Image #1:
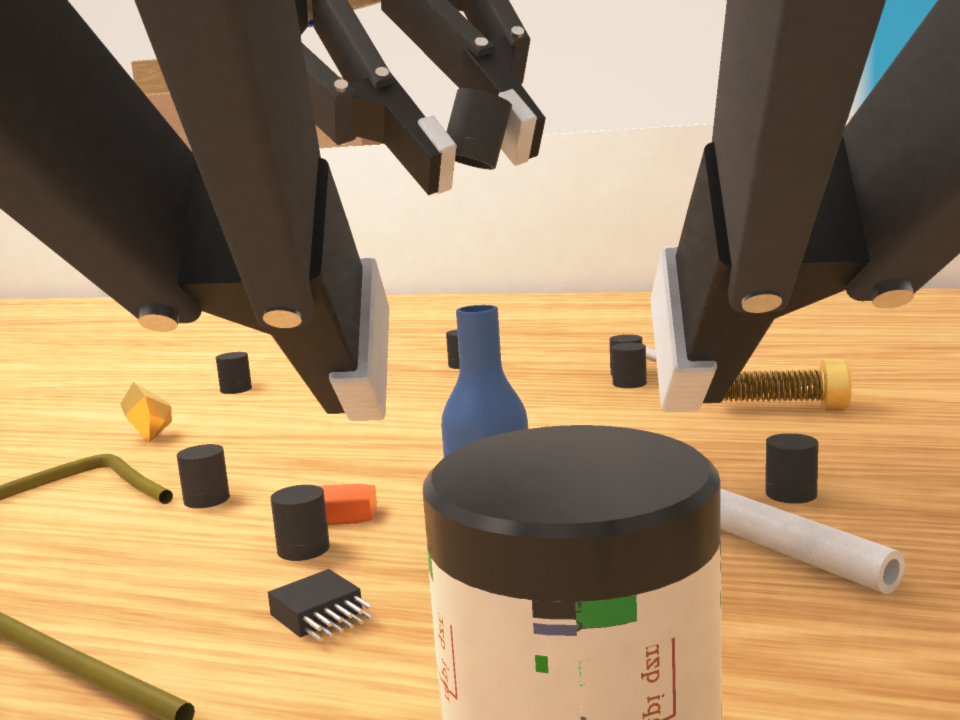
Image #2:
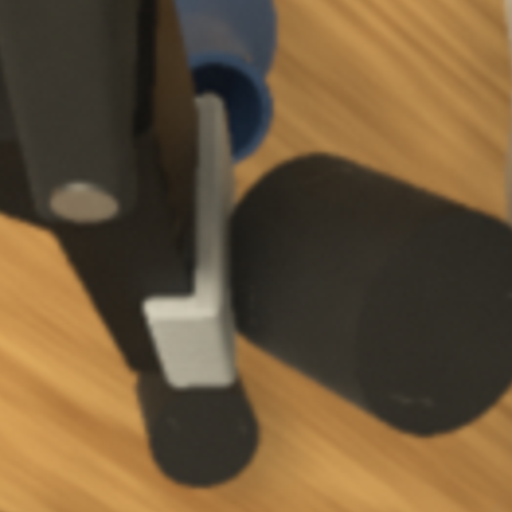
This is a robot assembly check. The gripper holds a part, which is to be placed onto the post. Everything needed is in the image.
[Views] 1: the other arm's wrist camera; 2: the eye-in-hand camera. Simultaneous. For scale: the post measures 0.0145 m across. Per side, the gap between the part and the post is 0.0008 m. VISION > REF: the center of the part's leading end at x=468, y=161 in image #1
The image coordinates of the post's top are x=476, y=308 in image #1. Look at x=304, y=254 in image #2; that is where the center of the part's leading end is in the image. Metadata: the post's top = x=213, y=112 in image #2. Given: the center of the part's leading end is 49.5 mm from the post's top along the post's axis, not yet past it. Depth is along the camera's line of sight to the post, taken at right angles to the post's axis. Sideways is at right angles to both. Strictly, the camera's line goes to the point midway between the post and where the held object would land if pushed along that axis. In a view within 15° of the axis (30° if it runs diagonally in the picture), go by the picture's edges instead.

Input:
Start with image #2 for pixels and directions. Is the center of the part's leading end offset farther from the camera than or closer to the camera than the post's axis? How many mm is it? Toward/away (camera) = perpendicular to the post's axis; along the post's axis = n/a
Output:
0.5 mm closer
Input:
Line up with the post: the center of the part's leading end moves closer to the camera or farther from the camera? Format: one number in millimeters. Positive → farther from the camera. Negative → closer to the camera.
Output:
0.5
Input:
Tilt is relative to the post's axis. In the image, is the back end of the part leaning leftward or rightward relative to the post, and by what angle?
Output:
Rightward, 20°
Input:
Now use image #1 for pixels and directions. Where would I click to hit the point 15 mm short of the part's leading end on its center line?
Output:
x=479, y=117
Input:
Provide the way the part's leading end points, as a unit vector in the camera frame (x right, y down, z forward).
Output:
[-0.26, 0.97, 0.05]
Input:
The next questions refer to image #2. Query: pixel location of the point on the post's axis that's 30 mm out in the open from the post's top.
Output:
x=258, y=195
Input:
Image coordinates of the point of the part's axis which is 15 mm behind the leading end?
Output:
x=403, y=302
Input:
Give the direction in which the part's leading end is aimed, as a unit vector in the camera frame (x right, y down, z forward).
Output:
[-0.54, -0.28, 0.79]
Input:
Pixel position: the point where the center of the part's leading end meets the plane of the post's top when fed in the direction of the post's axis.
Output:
x=219, y=104
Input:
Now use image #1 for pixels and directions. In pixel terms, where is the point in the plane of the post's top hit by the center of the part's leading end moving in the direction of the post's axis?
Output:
x=477, y=307
